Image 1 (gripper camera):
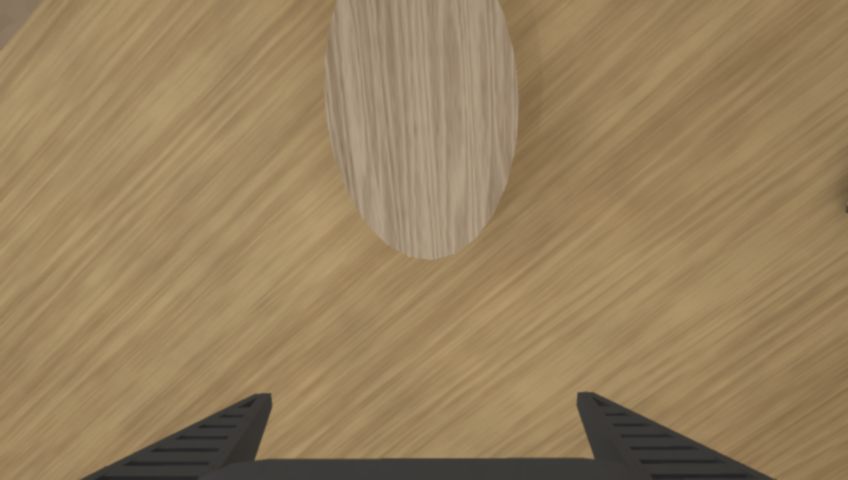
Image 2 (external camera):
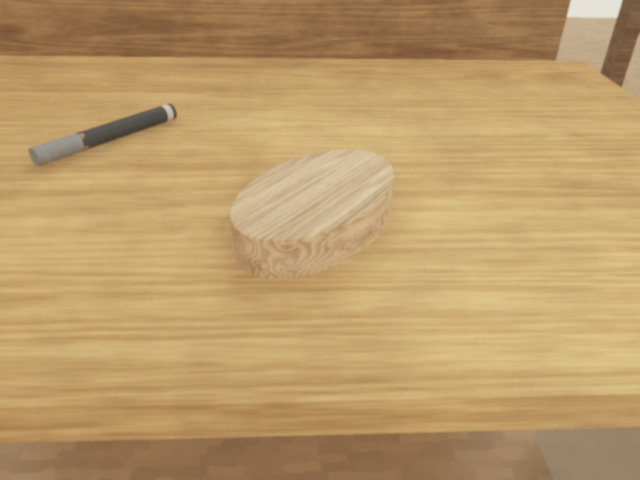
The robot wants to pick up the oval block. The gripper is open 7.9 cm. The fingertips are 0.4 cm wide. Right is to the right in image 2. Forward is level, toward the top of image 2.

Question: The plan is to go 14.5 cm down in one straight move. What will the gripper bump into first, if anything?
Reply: Nothing
